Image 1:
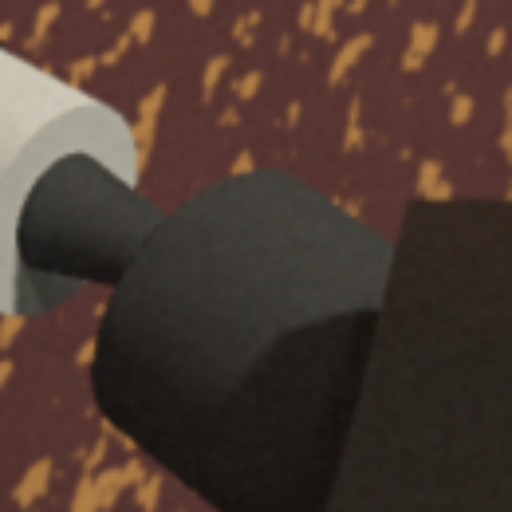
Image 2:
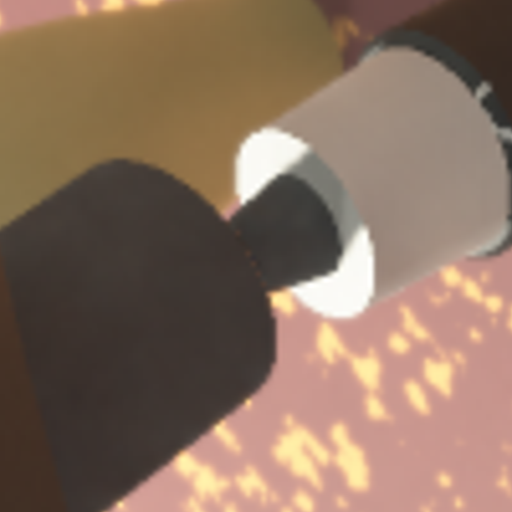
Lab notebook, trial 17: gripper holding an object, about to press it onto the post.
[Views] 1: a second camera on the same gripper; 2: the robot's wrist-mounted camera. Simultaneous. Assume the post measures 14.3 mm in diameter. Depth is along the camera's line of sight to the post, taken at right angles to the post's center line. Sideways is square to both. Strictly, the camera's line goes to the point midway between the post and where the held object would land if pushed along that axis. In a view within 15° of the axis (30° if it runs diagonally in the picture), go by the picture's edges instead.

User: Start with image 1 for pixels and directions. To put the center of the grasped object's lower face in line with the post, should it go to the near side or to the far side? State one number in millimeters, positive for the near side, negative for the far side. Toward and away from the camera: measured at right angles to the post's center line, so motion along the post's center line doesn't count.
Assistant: 1.5
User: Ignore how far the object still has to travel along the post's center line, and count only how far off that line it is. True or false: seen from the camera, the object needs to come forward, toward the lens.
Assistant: True
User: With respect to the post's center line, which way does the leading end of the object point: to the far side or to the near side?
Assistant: Far side
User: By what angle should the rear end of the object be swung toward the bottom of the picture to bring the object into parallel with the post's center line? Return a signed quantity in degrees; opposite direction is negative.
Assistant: -9
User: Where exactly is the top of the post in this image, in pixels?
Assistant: (158, 257)
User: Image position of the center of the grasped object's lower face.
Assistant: (206, 300)
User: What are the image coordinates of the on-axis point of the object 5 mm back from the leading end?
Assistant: (267, 345)
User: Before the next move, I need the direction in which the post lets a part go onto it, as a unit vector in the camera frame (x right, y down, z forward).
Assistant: [-0.84, -0.27, 0.46]
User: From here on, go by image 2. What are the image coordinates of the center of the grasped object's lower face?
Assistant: (173, 280)
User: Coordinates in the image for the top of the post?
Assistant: (212, 278)
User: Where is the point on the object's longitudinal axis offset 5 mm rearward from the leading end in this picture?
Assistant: (115, 323)
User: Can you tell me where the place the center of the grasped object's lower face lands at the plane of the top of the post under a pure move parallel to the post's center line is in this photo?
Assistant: (213, 257)
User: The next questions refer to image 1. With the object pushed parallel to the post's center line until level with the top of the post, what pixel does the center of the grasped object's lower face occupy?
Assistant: (163, 279)
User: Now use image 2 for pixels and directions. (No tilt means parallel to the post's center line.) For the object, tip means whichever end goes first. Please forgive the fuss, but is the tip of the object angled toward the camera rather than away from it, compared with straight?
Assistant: No
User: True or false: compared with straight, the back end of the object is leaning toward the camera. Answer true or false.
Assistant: true
